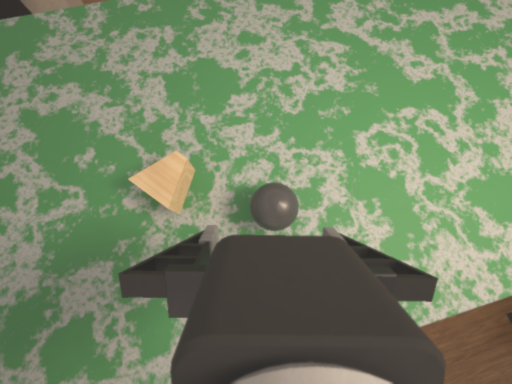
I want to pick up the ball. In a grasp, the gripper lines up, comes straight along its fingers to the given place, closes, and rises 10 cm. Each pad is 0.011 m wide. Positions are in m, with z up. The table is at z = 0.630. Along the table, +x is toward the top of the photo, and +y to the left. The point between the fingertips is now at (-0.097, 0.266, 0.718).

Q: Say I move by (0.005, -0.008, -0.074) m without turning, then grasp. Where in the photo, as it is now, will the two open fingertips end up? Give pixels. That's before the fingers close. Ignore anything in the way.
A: (237, 234) and (307, 235)

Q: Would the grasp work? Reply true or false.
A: false
